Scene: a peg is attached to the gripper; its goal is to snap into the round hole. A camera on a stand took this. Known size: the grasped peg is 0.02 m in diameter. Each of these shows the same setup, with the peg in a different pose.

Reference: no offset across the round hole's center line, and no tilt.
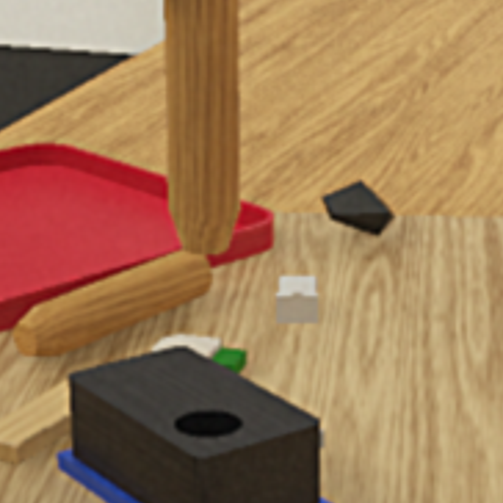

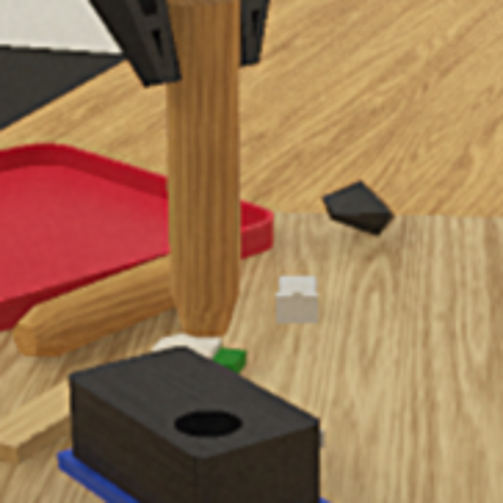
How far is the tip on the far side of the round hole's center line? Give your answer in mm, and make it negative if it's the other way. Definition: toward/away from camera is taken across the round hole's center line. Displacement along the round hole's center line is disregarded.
0.1
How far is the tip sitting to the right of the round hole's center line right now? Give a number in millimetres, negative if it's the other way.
-0.1
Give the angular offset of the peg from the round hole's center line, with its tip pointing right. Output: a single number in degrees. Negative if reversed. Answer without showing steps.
0
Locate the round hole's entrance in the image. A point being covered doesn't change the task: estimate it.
(208, 423)
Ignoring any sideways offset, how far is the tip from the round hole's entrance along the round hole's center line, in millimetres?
29.0 mm

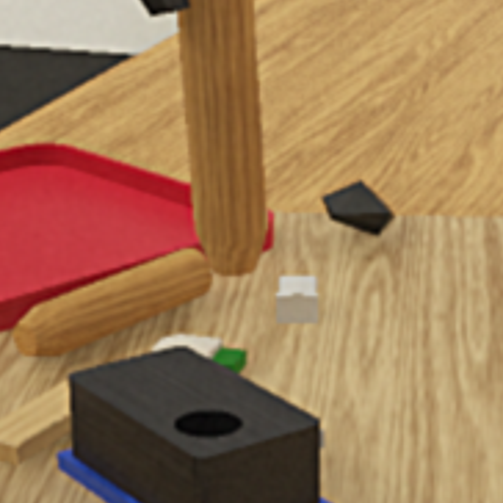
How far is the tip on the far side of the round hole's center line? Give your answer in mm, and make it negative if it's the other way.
-10.2
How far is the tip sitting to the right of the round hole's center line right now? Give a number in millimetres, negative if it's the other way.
8.1
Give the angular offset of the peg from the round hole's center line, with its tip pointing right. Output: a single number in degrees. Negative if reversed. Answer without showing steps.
4
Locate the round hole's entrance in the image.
(208, 423)
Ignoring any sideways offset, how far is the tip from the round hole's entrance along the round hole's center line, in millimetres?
51.7 mm

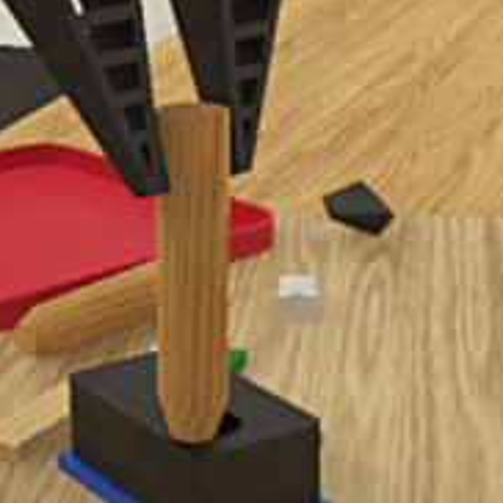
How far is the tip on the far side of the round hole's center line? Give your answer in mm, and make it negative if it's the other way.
-8.3
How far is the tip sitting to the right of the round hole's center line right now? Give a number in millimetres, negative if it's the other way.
-4.4
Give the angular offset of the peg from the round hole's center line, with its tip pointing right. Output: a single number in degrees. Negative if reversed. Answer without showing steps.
-1
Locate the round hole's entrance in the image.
(208, 423)
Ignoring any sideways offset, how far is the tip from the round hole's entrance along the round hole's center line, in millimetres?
0.7 mm

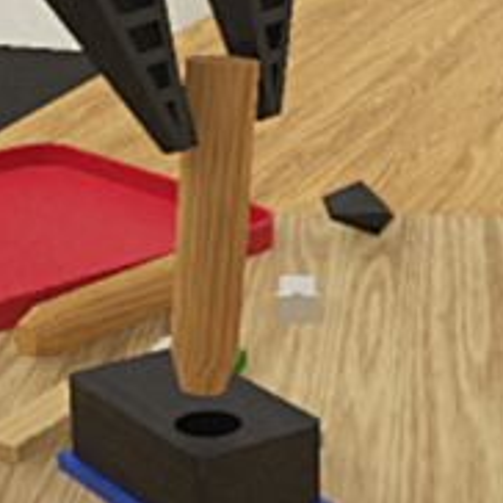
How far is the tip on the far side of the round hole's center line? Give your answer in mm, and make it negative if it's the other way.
-1.2
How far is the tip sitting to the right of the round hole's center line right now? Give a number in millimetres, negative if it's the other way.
-1.5
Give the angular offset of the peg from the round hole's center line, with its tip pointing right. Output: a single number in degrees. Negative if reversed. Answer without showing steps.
-4
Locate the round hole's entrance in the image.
(208, 423)
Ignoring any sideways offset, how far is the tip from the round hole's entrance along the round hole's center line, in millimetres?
11.7 mm

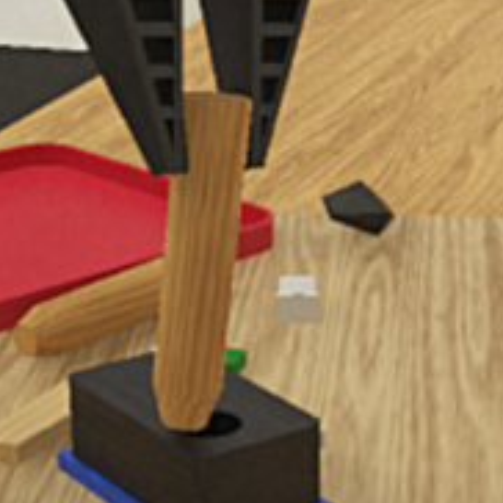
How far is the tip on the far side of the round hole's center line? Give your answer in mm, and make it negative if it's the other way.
-6.1
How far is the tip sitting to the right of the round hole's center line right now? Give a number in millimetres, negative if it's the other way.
-7.1
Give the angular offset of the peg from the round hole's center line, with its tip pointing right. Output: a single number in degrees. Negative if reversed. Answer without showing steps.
-6
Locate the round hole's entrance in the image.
(208, 423)
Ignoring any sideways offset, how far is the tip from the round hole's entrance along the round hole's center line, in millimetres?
3.1 mm
